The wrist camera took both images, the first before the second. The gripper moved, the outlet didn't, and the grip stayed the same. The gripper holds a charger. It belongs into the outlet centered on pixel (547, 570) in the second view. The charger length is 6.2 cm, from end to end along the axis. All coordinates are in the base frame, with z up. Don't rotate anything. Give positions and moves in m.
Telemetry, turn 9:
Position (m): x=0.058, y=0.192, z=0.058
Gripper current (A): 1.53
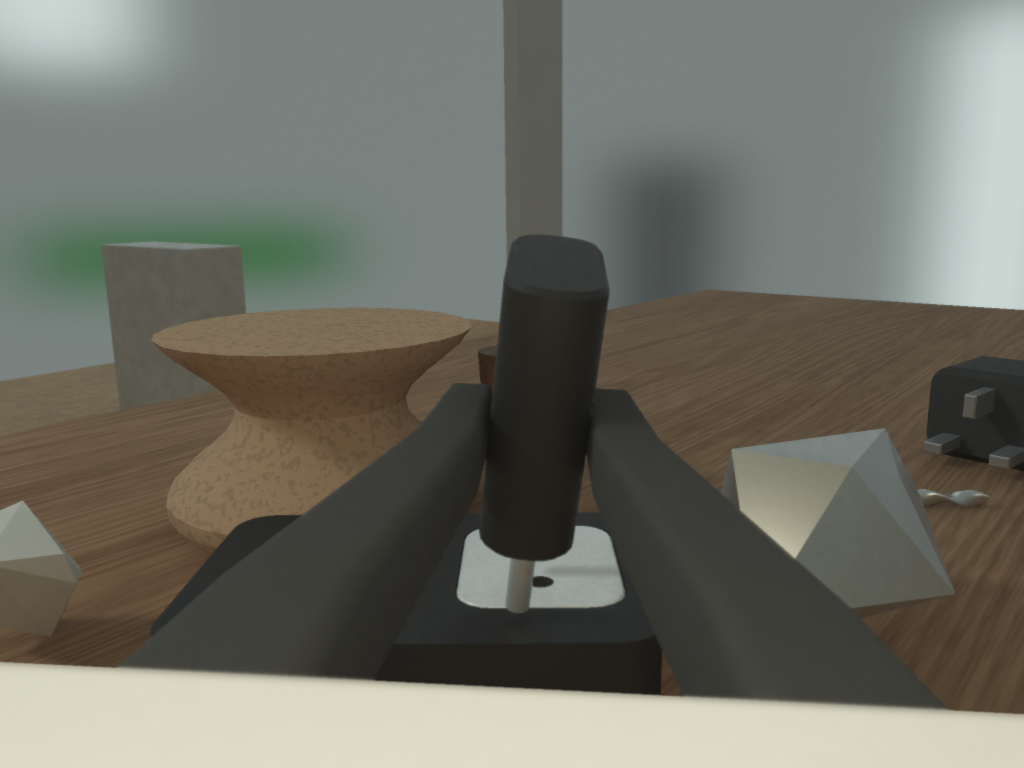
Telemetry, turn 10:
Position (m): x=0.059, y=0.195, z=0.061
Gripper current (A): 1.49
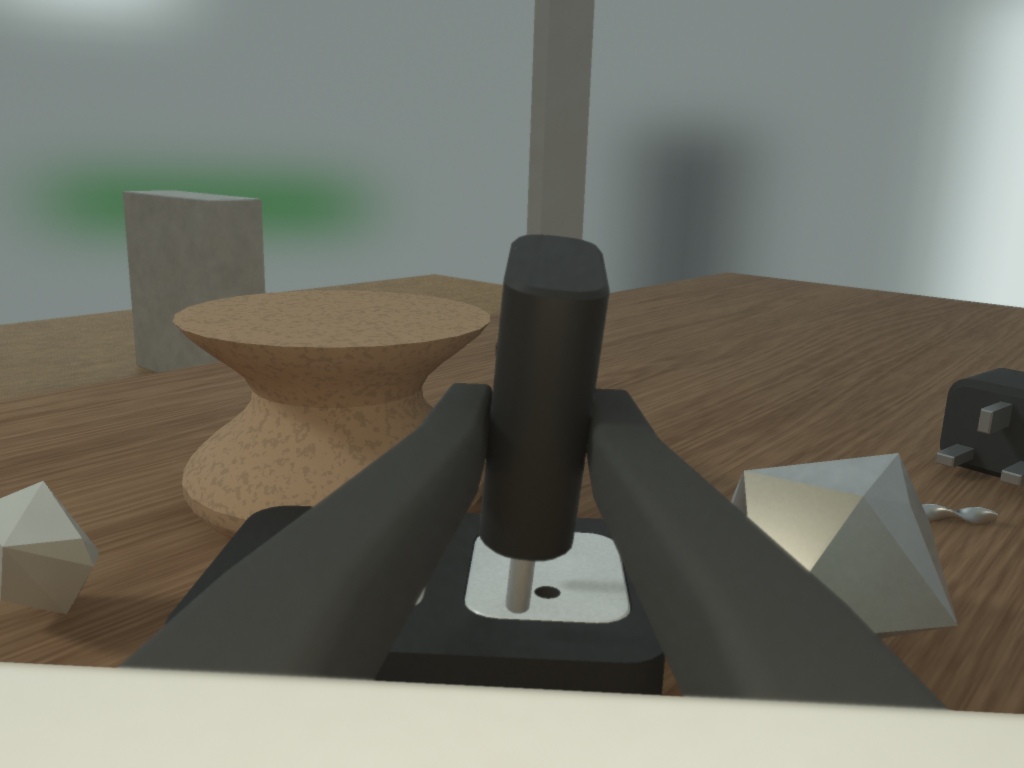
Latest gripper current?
1.49 A
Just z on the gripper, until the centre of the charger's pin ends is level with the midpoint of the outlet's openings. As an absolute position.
x=0.059, y=0.195, z=0.055
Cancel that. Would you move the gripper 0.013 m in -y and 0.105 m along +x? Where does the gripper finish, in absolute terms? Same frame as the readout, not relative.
x=0.164, y=0.182, z=0.061
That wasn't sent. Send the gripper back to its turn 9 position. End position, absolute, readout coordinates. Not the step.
x=0.058, y=0.192, z=0.058
